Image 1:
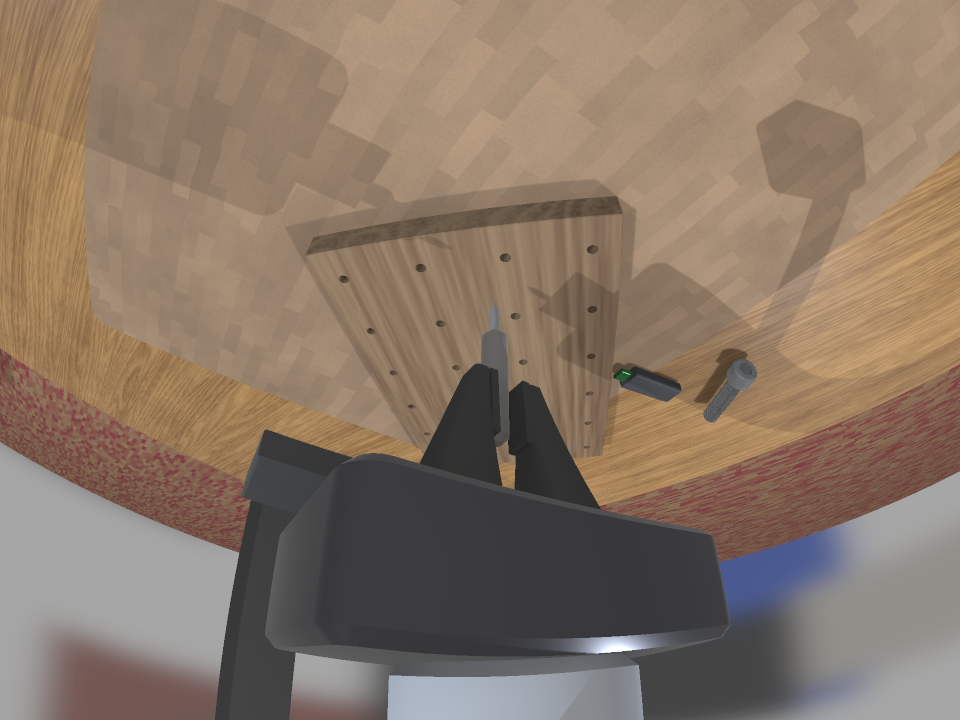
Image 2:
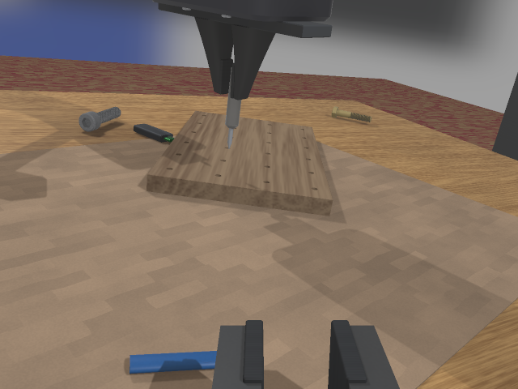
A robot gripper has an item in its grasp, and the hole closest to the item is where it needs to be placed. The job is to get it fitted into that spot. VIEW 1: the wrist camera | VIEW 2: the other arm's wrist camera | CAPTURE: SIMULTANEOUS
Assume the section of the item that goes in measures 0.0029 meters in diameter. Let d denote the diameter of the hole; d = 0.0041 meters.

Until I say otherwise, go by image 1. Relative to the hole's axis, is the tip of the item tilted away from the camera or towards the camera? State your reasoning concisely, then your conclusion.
If it were straight, the item would be seen about 46° from end-on
It's seen about 47° from end-on
Its back end leans 47 - 46 = 1° away from the camera, so its tip points towards the camera
=> Towards
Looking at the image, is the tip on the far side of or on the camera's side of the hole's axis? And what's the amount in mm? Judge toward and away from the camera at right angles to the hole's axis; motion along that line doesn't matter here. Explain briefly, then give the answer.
Image 1: tip at [494, 302], hole at [505, 257]
Image 2: tip at [228, 149], hole at [218, 175]
Let g be the gap along the axis, d the offset away from image 1's camera, and s the offset to the right in image 1
s ≈ -4.0 mm
In image 1 it looks 15.2 mm out along the axis: 0.65 g + 0.76 d + 0.01 s = 15.2
In image 2 it looks 17.7 mm out along the axis: 0.94 g + 0.34 d + 0.07 s = 17.7
Solving: g = 17.2 mm, d = 5.3 mm
=> Far side, 5.3 mm
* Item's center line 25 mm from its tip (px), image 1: [494, 361]
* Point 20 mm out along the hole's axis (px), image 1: [506, 296]
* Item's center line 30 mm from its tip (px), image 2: [234, 102]
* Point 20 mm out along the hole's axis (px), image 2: [221, 145]
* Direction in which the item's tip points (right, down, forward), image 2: [-0.13, 0.93, 0.34]
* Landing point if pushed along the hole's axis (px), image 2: [226, 174]
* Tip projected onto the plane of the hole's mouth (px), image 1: [494, 269]
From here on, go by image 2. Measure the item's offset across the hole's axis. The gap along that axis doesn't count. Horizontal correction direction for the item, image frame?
left
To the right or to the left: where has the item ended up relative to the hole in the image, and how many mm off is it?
To the right, 5.0 mm
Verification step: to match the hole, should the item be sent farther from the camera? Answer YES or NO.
NO
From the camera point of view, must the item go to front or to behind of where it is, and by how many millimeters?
To front, 4.5 mm
